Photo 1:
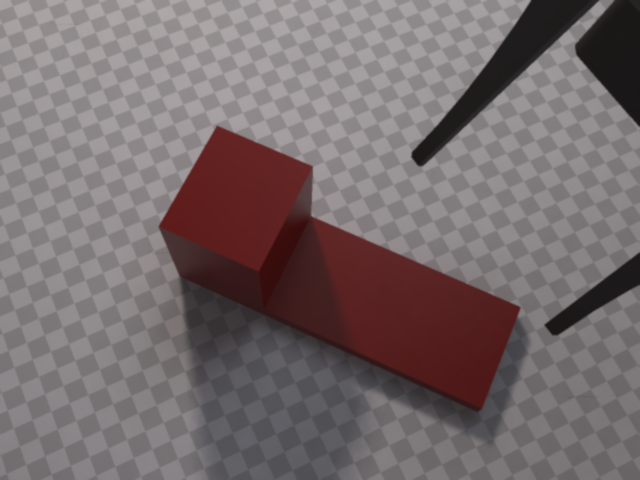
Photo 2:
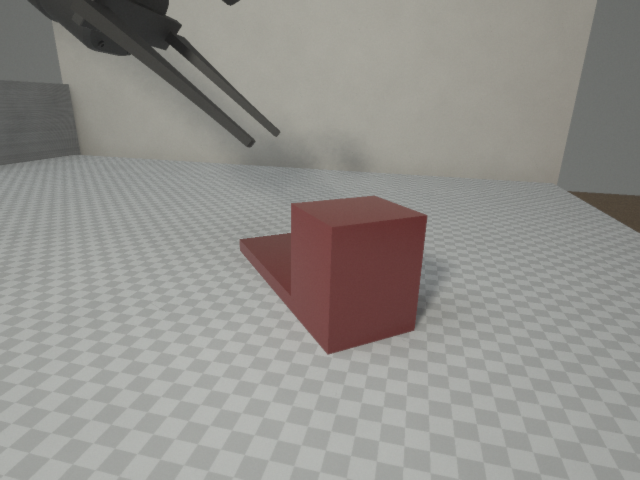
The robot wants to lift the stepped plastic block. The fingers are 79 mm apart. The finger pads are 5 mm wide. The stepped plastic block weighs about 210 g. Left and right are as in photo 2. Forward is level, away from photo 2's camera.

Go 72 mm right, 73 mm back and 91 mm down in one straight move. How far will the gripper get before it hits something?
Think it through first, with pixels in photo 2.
Path of the gripper's tip: (267, 139) to (374, 307)
Height above the table: 93 mm to 2 mm
After 55 mm, a finger hits the stepped plastic block at (297, 214).
Answer: About 55 mm
